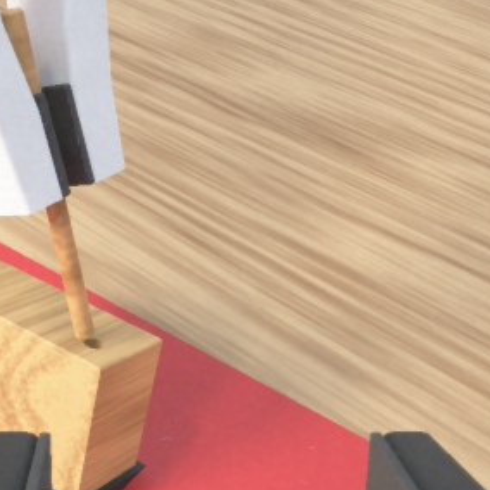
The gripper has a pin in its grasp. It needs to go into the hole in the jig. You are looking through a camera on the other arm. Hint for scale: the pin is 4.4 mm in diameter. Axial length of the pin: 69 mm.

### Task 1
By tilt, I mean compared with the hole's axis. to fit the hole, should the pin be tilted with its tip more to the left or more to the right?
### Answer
left
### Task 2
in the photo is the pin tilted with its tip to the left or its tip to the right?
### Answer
right
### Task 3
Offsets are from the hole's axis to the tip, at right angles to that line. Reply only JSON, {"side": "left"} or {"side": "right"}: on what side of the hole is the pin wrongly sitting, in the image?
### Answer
{"side": "left"}
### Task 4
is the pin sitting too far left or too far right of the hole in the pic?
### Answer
too far left
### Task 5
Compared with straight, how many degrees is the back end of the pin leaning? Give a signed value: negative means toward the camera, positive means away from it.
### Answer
-3°
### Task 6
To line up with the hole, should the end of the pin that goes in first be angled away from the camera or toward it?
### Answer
toward
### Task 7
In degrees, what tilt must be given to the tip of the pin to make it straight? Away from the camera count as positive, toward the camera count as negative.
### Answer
-3°
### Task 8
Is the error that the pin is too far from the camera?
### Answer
Yes
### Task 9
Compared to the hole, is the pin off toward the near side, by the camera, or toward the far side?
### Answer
Toward the far side, 1.7 mm.
